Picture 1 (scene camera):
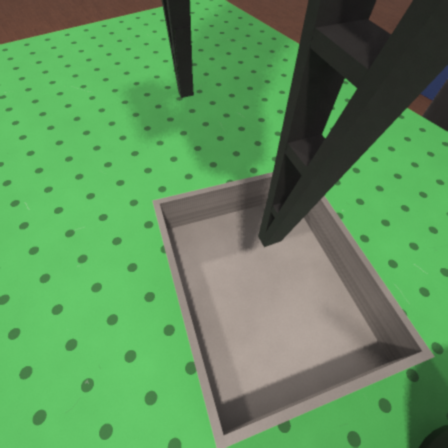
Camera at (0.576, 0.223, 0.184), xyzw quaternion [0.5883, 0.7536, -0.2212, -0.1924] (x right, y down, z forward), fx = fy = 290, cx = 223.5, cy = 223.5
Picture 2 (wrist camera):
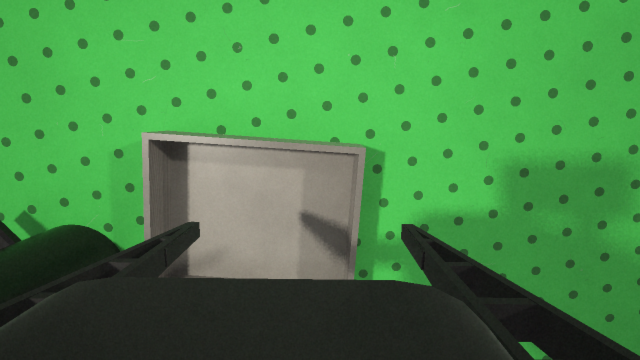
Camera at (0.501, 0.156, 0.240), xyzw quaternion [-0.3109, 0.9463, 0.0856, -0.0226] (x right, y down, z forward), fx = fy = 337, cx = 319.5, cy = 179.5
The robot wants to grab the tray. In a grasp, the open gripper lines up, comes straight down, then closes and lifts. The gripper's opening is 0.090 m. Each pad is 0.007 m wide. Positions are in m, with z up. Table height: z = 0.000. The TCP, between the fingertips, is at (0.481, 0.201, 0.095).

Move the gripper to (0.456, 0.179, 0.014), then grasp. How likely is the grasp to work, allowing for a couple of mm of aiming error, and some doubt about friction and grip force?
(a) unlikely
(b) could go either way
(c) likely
c
